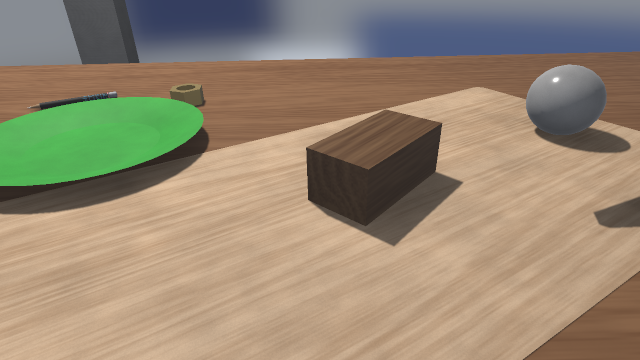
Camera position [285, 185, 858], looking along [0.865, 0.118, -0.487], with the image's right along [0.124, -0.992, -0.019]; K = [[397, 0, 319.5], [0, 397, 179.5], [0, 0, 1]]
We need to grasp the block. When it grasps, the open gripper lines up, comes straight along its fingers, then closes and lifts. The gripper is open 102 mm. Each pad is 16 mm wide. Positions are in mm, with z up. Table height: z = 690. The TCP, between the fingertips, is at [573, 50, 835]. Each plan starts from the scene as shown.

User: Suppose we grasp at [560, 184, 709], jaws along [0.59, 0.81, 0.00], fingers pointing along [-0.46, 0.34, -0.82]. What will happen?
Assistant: It's held firmly, and lifts cleanly.

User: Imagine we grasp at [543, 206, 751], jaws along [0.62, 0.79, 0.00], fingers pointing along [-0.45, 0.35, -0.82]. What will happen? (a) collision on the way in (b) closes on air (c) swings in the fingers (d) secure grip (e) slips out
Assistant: b

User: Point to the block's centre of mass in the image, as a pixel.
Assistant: [376, 160]

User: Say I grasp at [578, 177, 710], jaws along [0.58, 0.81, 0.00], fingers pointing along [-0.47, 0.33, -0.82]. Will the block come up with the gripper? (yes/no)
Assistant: yes

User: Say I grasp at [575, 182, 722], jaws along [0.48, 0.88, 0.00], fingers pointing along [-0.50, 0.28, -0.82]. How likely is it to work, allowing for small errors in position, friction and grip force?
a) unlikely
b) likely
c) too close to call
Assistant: b

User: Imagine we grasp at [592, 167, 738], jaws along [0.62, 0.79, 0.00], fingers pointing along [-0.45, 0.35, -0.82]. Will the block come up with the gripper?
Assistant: Yes.

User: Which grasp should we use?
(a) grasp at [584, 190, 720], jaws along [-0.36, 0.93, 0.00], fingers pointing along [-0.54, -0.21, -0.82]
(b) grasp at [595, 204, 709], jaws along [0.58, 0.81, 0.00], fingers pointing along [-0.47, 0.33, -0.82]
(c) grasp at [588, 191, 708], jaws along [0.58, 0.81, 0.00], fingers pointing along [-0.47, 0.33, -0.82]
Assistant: (c)

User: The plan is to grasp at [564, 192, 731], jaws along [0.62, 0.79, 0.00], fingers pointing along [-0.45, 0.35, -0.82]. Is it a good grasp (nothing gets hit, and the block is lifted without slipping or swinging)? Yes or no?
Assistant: Yes
